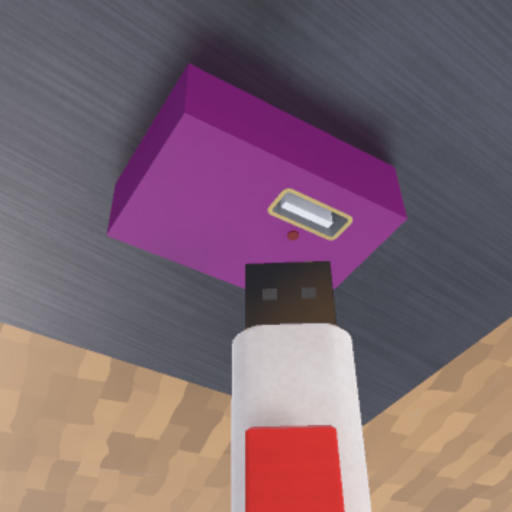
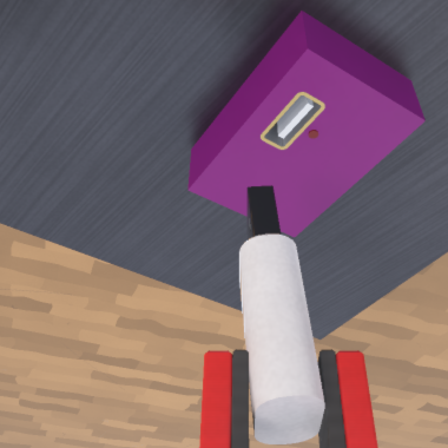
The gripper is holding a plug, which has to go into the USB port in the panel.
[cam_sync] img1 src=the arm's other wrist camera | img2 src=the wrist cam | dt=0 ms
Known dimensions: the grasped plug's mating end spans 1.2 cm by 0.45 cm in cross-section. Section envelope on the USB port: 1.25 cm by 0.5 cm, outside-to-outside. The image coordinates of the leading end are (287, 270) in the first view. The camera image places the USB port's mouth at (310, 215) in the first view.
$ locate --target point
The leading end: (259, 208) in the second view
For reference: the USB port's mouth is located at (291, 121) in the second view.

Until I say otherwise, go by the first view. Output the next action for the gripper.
Tilt the plug's tail end 4.3 degrees toward the camera, pivoting on its leading end. Turn it 33.7 degrees clockwise, as seen from its tail end. Shift the plug 4.3 mm right and 7.0 mm away from the camera. Then guide it straight in.

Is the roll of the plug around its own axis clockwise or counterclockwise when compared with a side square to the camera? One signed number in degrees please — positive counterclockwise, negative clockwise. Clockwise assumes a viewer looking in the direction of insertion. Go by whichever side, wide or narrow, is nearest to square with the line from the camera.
-1.8
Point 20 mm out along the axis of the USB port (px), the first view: (320, 307)
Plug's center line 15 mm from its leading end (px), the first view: (292, 361)
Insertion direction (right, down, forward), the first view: [-0.01, -0.73, 0.69]
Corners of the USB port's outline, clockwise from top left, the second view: (301, 94), (322, 106), (283, 147), (263, 137)
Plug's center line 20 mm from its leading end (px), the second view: (272, 304)
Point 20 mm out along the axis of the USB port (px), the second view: (299, 195)
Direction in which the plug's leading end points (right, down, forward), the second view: [-0.08, -0.72, 0.69]
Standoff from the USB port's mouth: 18.5 mm
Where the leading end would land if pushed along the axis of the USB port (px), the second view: (257, 140)
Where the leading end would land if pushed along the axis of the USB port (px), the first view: (281, 185)

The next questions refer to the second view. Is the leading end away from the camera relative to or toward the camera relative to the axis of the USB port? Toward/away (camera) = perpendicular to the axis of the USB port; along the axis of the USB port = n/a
Away

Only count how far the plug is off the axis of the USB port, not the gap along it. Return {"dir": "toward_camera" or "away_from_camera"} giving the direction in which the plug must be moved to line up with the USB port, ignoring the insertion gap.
{"dir": "toward_camera"}

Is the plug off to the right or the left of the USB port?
It's off to the left.

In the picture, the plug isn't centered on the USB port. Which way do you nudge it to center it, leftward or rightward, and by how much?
Rightward, 7.1 mm
